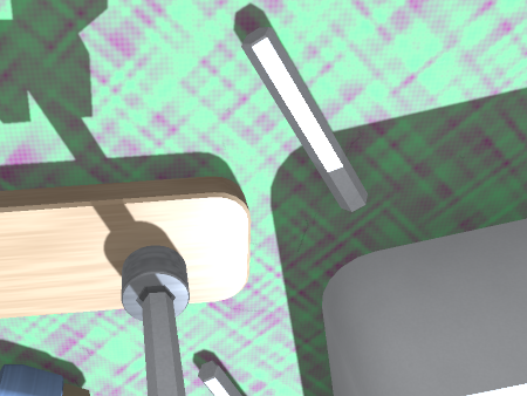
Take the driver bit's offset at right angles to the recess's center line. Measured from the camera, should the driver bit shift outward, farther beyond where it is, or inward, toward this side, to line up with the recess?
Inward

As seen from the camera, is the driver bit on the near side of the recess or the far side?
far

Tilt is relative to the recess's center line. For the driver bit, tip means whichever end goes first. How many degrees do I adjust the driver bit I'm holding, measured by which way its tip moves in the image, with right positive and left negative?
2°
